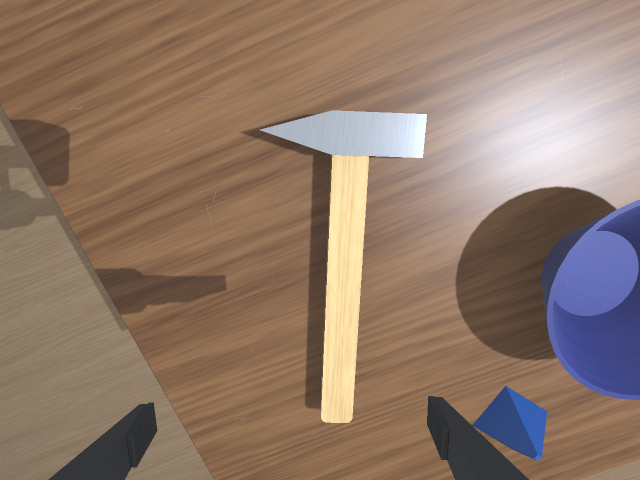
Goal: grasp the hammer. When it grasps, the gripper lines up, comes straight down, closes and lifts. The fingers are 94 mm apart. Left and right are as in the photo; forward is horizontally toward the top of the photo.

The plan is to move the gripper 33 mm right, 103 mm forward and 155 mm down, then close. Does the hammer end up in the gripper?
No.

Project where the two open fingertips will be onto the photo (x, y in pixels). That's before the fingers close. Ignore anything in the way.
(282, 130) and (420, 127)

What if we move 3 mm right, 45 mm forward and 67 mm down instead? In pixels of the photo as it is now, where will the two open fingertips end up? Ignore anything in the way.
(209, 244) and (401, 240)
